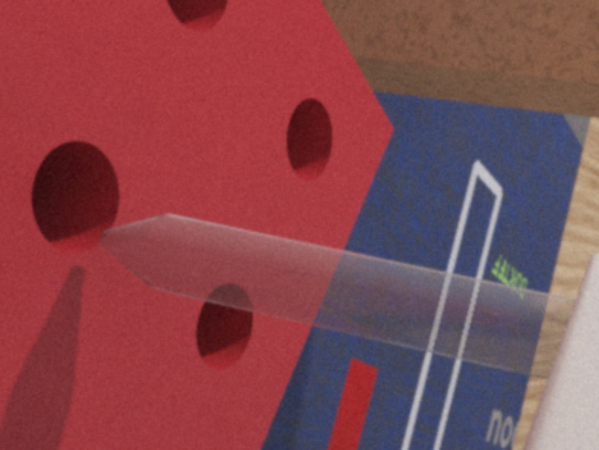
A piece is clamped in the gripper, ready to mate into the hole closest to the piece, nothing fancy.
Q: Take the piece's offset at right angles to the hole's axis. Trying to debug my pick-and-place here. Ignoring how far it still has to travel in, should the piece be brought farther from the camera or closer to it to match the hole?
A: Closer
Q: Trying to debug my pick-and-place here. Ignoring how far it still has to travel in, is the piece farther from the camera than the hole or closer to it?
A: Farther
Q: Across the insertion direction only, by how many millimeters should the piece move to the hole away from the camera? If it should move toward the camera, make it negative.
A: -2 mm
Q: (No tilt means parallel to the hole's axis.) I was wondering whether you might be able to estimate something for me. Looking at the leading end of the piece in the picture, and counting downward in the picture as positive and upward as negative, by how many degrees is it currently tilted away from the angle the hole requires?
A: -2°
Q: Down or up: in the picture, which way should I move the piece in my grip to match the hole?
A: up
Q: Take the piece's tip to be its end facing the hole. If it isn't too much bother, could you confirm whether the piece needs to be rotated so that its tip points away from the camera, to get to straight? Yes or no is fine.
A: Yes
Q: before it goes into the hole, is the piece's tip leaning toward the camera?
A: yes
